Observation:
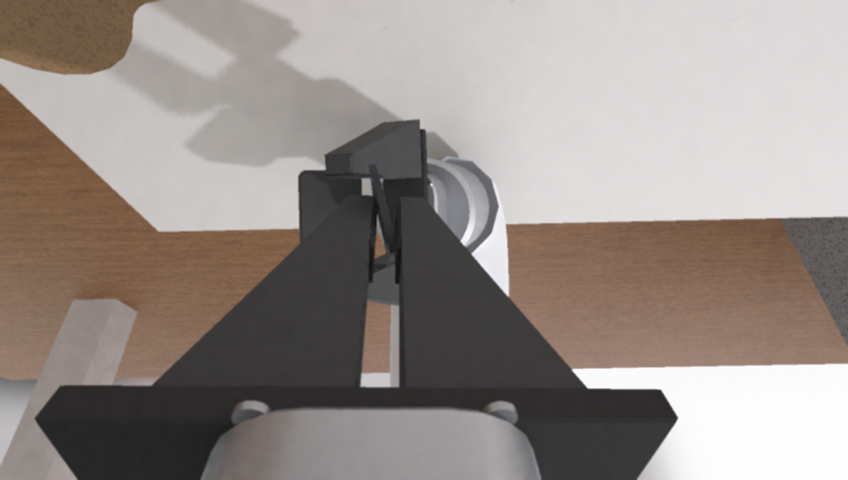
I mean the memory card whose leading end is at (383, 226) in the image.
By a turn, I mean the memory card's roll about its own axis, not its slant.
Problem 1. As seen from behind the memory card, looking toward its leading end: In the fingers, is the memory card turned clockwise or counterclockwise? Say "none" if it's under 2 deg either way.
Counterclockwise

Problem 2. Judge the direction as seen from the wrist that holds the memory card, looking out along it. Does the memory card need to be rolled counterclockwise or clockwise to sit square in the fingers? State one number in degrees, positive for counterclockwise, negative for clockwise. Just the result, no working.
-15.6
